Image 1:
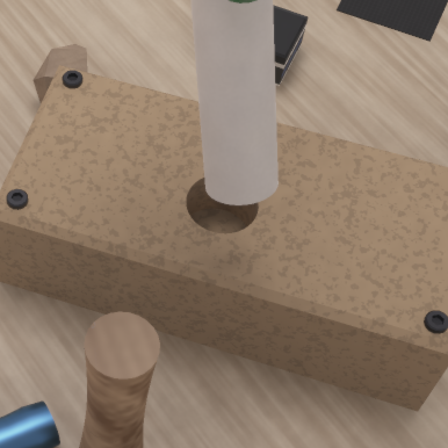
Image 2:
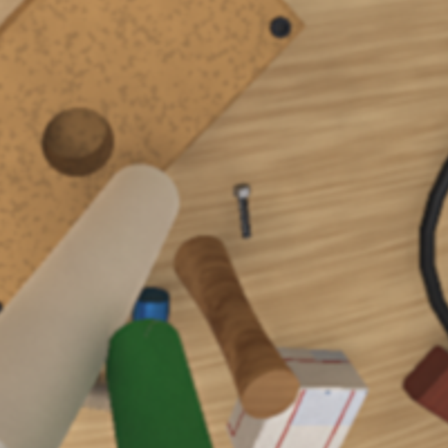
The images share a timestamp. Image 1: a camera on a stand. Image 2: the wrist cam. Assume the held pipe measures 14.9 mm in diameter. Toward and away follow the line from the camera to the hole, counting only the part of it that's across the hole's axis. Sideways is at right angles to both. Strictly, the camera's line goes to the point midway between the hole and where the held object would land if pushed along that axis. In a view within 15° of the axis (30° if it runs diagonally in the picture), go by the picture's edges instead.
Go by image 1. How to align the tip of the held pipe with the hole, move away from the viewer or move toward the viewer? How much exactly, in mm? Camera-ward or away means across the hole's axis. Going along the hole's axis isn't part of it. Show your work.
Image 1: tip at (241,184), hole at (222,203)
Image 2: tip at (142,200), hole at (78,142)
Let g be the gap along the axis, d the offset away from image 1's camera, and s the offset to the right in image 1
s ≈ 3.2 mm
In image 1 it looks 4.7 mm out along the axis: 0.59 g + 0.81 d - 0.01 s = 4.7
In image 2 it looks 14.4 mm out along the axis: 0.3 g - 0.77 d - 0.56 s = 14.4
Solving: g = 24.0 mm, d = -11.7 mm
=> Away, 11.7 mm
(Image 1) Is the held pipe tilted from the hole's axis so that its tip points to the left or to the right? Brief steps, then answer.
Tip at (241,184)
30 mm back along its center line: (234,54)
If it were straight, that would be at (264,88)
The difference has a component of 37.0 px to the left
At about 5.41 px/mm, that's 37.0 / 5.41 = 6.8 mm
Its rear end leans asin(6.8 / 30) = 13° that way, so its tip points to the right
=> Right
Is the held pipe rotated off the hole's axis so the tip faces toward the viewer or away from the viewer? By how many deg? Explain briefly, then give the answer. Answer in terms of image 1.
Tip at (241,184)
30 mm back along its center line: (234,54)
If it were straight, that would be at (264,88)
The difference has a component of 36.0 px away from the viewer
At about 4.02 px/mm, that's 36.0 / 4.02 = 9.0 mm
Its rear end leans asin(9.0 / 30) = 17° that way, so its tip points toward the viewer
=> Toward, 17 degrees
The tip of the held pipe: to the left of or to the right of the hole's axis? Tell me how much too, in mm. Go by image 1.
Right, 3.2 mm
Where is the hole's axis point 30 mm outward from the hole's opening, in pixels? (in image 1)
(240,120)
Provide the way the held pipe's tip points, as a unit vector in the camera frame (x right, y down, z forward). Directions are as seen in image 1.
[0.17, 0.78, 0.60]
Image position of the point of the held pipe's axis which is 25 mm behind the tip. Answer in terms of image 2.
(109,252)
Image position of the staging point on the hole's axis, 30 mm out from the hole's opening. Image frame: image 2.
(91,190)
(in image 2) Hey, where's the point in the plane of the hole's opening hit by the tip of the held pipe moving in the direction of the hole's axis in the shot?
(124,161)
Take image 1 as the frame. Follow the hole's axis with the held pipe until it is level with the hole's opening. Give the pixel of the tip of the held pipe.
(226,246)
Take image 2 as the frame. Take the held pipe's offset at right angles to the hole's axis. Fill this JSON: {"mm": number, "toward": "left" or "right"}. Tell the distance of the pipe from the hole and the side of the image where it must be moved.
{"mm": 8.5, "toward": "left"}
